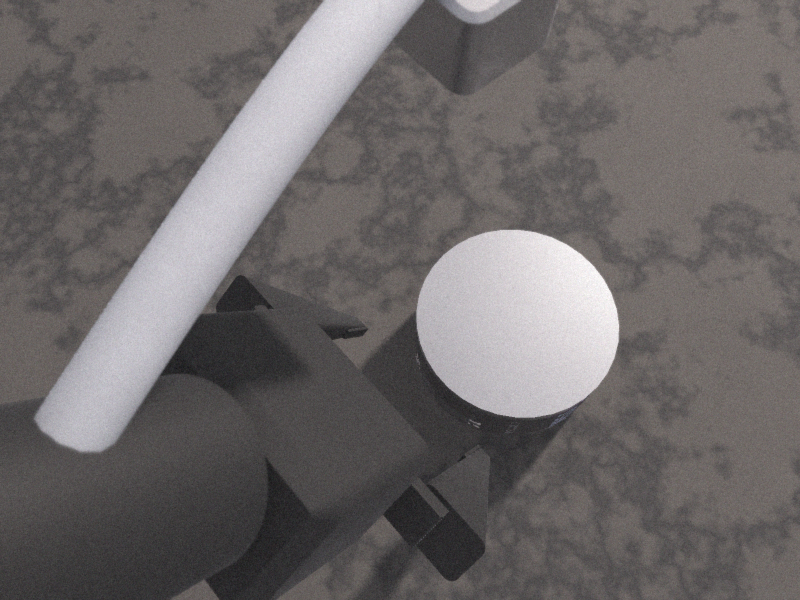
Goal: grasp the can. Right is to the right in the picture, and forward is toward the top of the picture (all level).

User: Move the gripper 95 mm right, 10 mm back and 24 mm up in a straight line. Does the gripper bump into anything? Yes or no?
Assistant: Yes
